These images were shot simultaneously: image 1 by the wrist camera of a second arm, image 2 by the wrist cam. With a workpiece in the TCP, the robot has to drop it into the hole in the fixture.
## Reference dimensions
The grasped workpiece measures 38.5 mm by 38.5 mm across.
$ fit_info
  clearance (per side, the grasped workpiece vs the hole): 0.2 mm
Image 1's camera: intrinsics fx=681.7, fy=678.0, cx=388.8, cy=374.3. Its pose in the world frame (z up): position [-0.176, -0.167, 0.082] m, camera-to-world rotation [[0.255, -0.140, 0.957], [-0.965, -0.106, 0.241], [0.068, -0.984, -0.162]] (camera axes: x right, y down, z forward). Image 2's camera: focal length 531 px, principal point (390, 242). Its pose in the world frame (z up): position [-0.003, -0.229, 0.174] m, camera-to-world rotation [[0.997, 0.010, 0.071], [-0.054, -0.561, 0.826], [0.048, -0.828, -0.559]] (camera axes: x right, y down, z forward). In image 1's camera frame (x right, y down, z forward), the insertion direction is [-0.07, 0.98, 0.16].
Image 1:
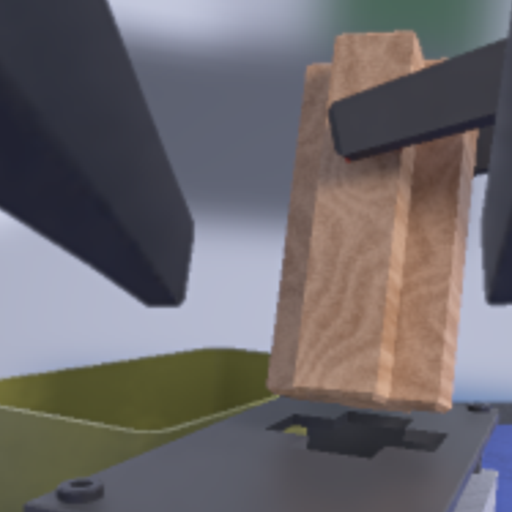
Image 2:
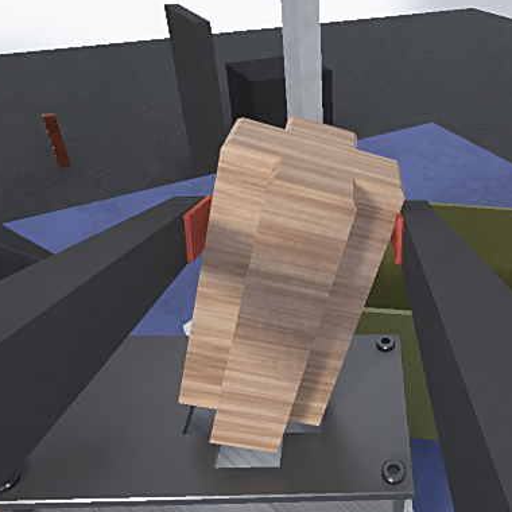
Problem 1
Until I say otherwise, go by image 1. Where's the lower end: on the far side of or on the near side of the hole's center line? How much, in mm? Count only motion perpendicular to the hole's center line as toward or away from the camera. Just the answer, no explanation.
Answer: Near side, 0.1 mm

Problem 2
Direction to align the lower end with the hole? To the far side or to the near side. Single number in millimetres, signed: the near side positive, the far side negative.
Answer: -0.1

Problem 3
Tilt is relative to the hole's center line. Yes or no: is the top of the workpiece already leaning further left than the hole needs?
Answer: no

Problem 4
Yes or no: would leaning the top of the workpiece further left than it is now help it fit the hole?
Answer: yes

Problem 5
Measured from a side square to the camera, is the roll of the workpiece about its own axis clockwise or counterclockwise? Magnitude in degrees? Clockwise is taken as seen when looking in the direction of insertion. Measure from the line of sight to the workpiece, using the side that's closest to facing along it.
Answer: Clockwise, 17°

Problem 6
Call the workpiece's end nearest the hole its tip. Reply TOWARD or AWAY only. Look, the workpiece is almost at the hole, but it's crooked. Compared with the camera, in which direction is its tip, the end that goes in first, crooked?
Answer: TOWARD

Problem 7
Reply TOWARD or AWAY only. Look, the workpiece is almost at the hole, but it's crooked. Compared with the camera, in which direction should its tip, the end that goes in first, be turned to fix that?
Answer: AWAY
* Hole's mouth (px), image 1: (358, 431)
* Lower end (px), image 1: (360, 403)
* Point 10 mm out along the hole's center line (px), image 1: (361, 388)
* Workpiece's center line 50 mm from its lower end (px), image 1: (383, 191)
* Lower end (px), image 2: (254, 393)
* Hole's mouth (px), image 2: (257, 407)
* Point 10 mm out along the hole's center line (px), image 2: (253, 385)
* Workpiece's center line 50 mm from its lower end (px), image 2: (292, 255)
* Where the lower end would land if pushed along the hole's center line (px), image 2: (256, 408)
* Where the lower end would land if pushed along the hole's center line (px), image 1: (358, 431)
